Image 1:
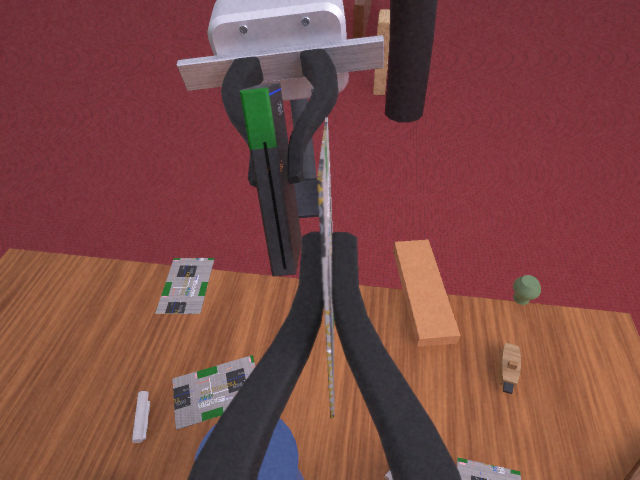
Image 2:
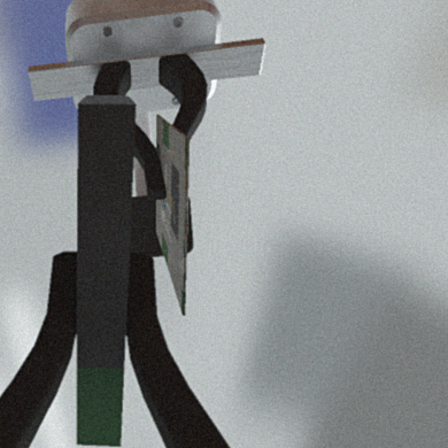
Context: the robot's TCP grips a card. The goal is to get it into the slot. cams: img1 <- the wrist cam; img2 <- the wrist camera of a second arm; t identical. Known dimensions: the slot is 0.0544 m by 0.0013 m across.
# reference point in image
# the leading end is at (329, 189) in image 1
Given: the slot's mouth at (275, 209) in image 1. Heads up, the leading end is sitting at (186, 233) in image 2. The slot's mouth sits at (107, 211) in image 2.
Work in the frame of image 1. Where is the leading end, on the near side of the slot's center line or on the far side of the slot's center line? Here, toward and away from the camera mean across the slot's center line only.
near side
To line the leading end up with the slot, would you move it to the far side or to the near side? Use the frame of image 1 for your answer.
far side
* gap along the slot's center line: 5 mm
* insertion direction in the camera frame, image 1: [0.02, -0.39, 0.92]
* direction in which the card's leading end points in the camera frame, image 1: [0.02, -0.39, 0.92]
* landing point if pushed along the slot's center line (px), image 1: (329, 186)
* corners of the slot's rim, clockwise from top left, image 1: (263, 145), (266, 144), (286, 267), (283, 267)
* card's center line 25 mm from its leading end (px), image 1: (329, 211)
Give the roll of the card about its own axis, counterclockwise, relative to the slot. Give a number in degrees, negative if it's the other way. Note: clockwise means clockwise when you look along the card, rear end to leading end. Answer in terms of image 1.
-3
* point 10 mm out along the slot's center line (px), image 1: (272, 218)
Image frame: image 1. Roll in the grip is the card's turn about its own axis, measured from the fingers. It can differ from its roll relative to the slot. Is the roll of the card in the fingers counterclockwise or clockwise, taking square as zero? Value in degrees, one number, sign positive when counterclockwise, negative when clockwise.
3
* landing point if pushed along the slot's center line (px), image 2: (188, 238)
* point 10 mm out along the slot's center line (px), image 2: (107, 202)
